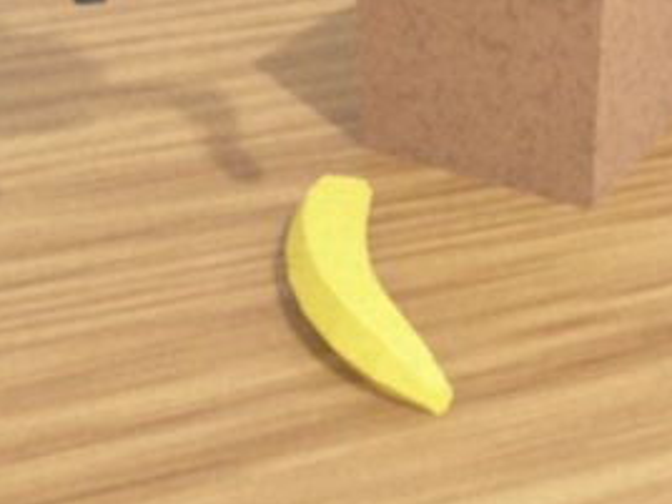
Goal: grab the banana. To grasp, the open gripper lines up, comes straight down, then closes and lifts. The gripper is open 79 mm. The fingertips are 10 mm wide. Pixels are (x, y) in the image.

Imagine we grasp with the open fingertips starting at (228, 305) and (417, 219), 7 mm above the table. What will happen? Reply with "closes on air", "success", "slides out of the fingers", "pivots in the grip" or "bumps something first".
success
